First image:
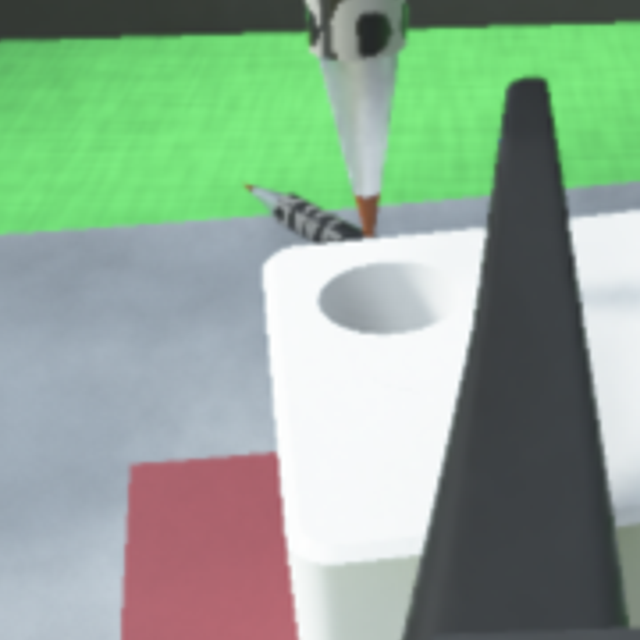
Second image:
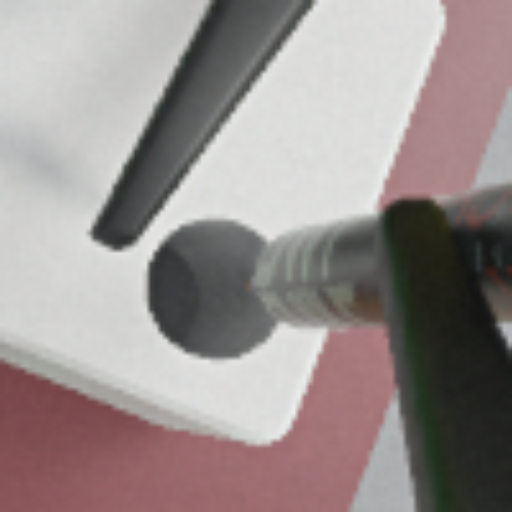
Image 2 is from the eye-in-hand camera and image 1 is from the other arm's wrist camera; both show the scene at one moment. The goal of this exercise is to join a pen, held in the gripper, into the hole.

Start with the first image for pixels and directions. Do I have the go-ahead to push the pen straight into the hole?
Yes. It's lined up and straight, so slide it straight in.
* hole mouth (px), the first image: [389, 296]
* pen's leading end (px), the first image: [369, 235]
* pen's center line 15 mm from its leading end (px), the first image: [362, 107]
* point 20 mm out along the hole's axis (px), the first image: [380, 132]
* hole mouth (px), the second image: [216, 288]
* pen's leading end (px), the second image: [252, 285]
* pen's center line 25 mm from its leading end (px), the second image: [316, 277]
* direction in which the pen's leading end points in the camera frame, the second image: [0.00, 0.10, 0.99]
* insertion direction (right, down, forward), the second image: [0.00, 0.10, 0.99]
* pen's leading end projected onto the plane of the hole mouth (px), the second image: [233, 287]
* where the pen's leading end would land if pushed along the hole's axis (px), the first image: [373, 301]

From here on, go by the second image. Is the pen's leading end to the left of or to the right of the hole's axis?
right
